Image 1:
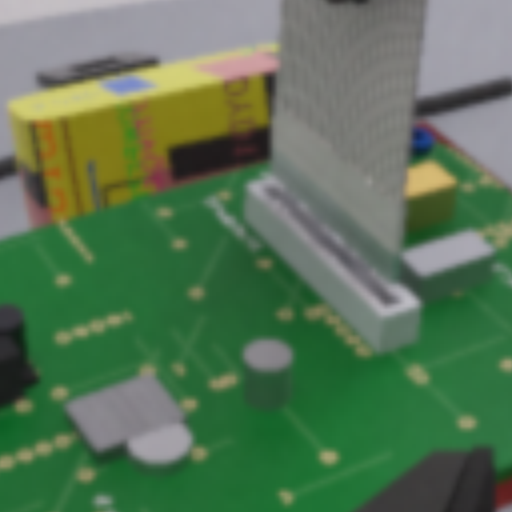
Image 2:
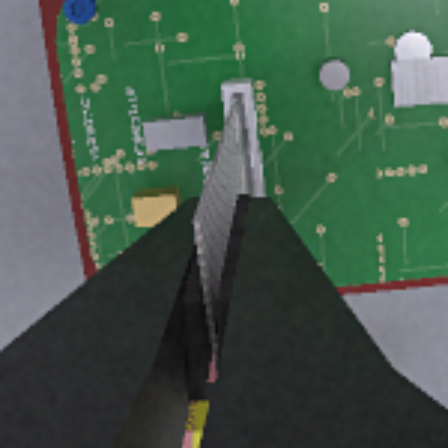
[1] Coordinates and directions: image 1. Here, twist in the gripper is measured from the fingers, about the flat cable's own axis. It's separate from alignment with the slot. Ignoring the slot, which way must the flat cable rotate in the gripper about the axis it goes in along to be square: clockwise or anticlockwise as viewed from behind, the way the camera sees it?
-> clockwise
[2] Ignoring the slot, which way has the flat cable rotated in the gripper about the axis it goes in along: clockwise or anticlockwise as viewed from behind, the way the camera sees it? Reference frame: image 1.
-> anticlockwise
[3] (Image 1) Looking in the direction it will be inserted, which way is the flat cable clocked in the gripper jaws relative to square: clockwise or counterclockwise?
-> Counterclockwise
